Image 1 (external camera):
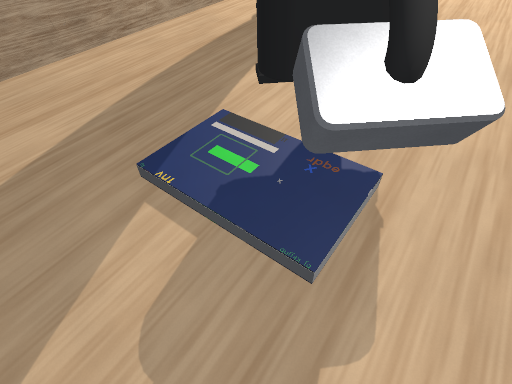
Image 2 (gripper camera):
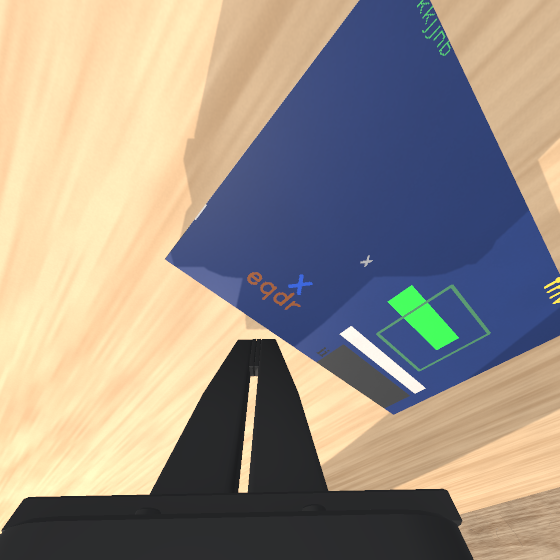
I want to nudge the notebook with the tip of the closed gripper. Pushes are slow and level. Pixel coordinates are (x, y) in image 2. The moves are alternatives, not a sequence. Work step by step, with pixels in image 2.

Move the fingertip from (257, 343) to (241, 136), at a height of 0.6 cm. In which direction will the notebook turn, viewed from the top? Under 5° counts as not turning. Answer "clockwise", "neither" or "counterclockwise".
Center of mass: (388, 286)
Looking along the push, its line passes 5.5 cm left of the center of mass.
Pushing on the left turns it clockwise.
Answer: clockwise

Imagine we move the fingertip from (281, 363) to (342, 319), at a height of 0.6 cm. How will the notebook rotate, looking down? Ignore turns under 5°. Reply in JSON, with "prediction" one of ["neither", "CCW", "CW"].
Center of mass: (388, 286)
The line of the push goes through the center of mass.
That leaves almost no lever to turn it.
Answer: {"prediction": "neither"}
